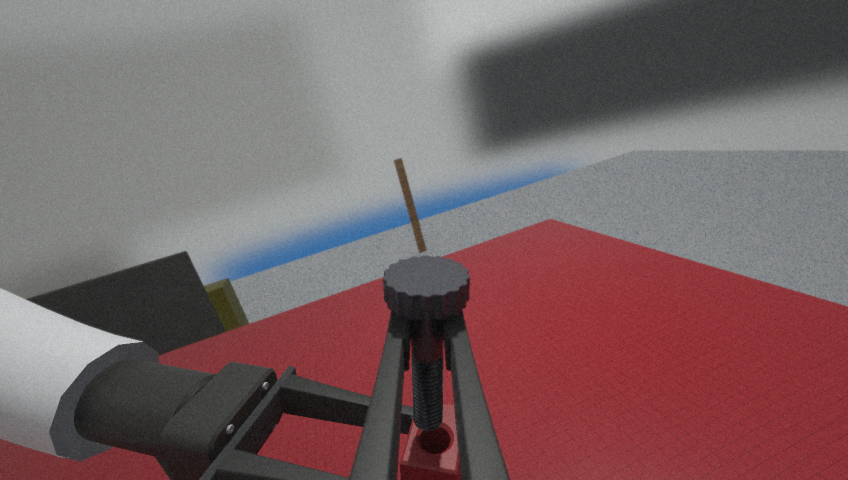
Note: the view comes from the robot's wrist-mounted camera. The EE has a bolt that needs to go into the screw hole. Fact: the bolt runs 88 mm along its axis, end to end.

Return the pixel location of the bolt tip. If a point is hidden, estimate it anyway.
(428, 419)

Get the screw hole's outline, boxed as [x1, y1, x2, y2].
[419, 423, 450, 451]

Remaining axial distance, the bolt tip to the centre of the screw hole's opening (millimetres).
11.8 mm

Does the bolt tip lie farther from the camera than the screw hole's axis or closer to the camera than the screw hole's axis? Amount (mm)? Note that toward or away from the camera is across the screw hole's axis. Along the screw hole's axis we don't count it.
Farther, 0.8 mm

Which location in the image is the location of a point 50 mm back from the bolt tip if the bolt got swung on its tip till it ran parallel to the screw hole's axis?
(427, 343)

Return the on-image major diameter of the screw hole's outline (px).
31 px

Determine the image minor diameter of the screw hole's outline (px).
27 px

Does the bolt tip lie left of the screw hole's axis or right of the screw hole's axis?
Left

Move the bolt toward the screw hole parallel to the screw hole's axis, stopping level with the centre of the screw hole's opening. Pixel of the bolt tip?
(428, 435)

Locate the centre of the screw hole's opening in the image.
(434, 436)

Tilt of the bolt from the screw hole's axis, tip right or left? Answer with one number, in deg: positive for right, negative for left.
0.0

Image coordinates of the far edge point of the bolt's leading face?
(428, 408)

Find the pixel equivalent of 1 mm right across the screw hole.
1.8

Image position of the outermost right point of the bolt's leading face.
(441, 419)
